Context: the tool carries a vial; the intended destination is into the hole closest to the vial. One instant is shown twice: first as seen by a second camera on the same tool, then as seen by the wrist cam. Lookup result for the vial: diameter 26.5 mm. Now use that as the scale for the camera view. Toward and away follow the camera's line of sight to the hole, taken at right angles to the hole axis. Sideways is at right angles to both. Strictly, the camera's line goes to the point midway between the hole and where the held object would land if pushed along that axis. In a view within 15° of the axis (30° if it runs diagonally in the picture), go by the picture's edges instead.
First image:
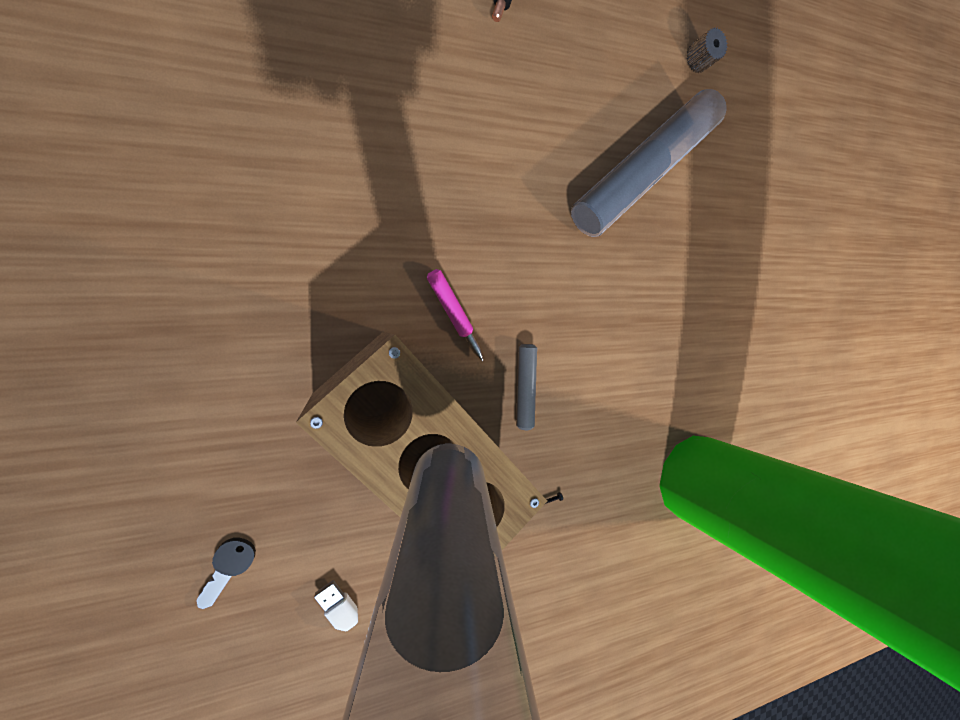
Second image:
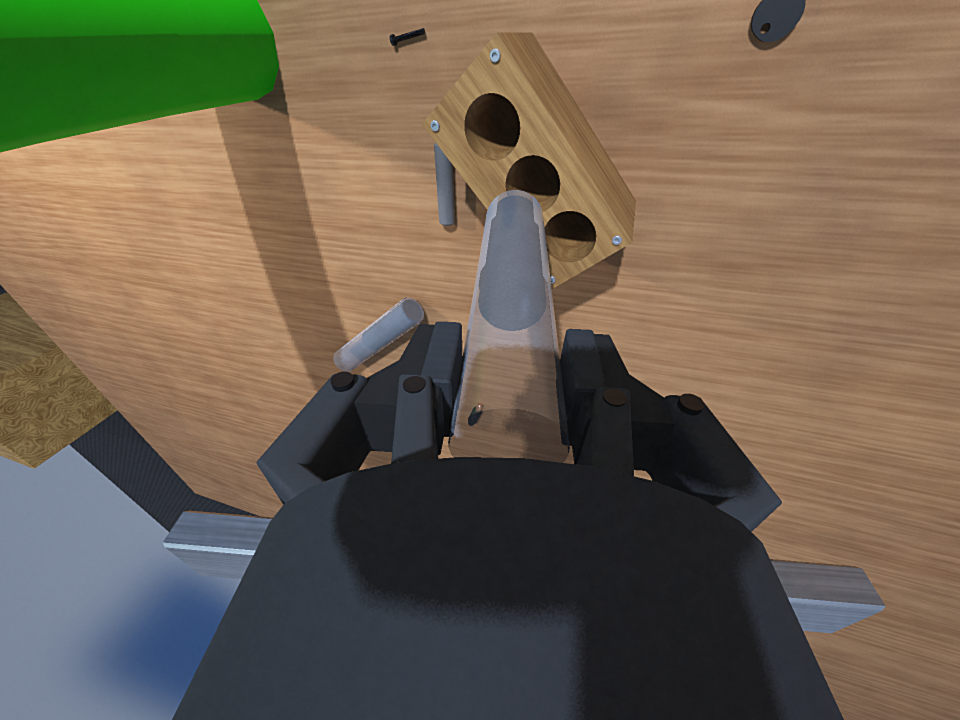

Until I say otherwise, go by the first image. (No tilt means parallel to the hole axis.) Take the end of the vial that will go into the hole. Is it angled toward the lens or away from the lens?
Away from the lens
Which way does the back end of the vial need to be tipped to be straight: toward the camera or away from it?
The back end needs to be tipped away from the camera.
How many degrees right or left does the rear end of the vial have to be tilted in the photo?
12° right.
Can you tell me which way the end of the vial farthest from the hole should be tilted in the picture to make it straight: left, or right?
Right
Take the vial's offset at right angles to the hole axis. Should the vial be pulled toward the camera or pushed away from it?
pushed
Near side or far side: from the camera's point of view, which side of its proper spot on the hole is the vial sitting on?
Near side
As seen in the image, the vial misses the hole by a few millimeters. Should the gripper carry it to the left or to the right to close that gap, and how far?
To the left, 3.7 mm
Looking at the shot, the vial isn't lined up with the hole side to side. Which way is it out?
Right
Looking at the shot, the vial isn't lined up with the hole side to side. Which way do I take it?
Left
